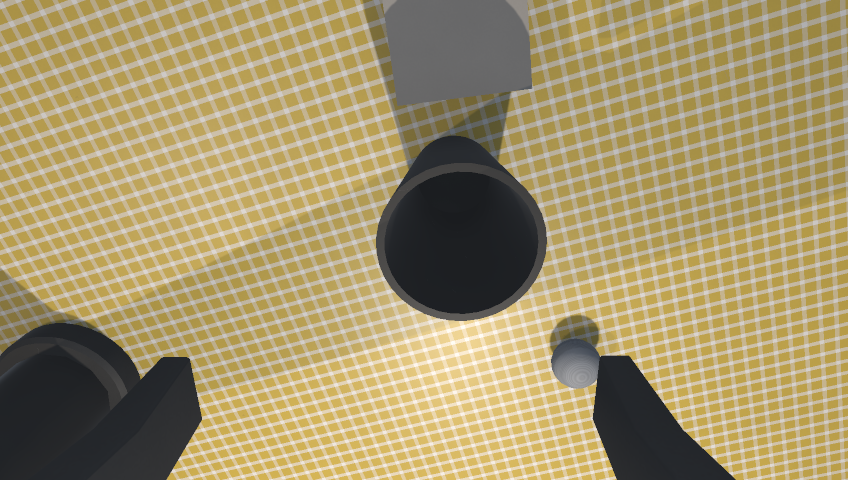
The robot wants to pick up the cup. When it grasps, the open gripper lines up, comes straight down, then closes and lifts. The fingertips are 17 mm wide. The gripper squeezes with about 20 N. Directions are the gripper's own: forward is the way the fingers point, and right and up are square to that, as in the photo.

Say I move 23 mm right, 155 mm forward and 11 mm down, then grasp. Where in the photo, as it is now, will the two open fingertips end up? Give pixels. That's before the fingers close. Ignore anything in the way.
[375, 210] and [555, 208]

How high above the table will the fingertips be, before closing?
63 mm

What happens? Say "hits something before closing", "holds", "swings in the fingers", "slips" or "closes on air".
holds
